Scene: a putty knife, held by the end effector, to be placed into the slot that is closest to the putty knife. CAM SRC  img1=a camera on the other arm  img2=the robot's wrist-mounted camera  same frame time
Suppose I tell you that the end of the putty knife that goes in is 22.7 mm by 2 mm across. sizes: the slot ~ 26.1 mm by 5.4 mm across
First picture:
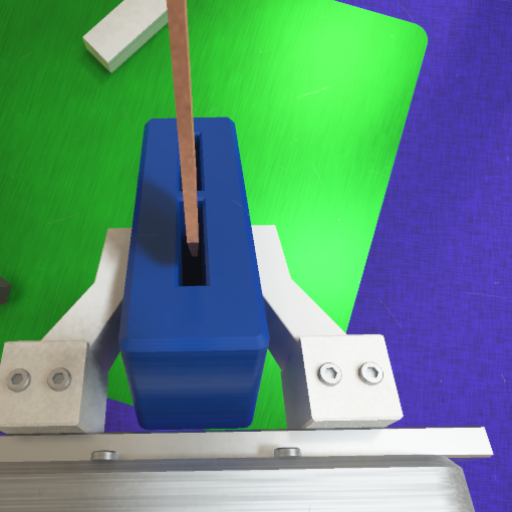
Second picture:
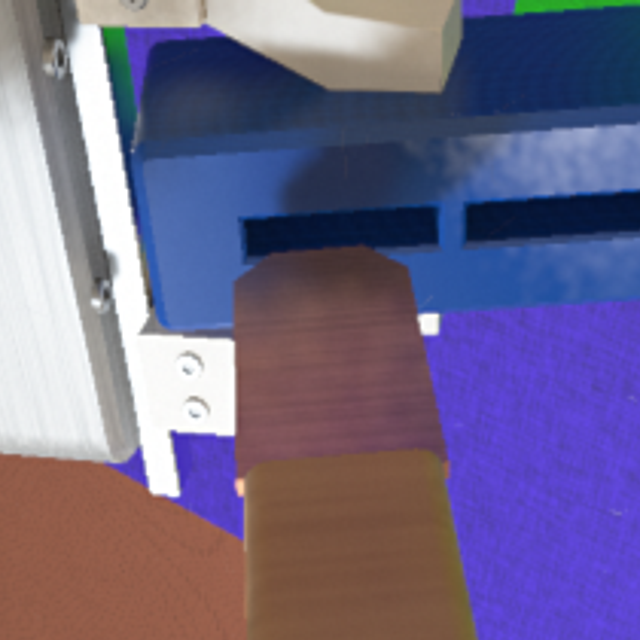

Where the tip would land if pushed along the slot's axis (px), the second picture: (317, 240)
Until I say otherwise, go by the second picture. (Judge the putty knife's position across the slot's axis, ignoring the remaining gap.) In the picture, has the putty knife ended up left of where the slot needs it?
Yes
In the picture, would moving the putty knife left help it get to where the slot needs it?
No
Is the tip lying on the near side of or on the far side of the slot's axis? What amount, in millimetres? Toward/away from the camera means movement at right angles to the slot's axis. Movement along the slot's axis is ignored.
Far side, 1 mm
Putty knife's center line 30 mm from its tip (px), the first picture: (183, 82)
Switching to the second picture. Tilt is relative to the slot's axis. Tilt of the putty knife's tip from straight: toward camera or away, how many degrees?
Away, 2.4°
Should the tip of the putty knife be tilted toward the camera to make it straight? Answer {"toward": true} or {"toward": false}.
{"toward": true}
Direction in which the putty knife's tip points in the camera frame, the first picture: [0.06, 0.70, 0.71]
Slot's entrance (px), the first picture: (191, 237)
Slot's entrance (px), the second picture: (342, 234)
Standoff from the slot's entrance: 4 mm
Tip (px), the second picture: (317, 253)
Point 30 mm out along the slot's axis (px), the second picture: (349, 357)
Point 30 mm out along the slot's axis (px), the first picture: (188, 97)
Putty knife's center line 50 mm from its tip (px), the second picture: (341, 464)
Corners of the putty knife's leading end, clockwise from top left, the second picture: (271, 253), (363, 245), (363, 252), (271, 260)
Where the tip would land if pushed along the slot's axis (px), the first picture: (194, 248)
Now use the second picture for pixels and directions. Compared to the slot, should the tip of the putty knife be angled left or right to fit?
Right.
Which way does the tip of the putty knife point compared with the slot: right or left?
Left
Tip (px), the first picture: (194, 235)
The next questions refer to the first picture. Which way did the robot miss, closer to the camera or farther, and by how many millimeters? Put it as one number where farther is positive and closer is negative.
-3 mm
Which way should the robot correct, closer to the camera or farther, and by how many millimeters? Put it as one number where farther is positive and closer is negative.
+3 mm
